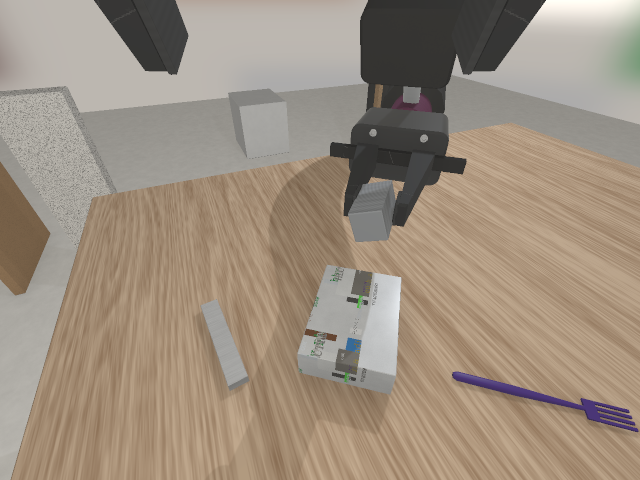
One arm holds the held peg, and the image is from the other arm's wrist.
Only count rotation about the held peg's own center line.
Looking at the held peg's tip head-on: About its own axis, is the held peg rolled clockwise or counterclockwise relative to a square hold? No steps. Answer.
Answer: Counterclockwise

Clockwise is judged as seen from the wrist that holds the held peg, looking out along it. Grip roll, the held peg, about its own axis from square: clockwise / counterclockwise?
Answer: Clockwise

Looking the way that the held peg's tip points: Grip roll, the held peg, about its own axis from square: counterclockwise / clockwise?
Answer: Clockwise
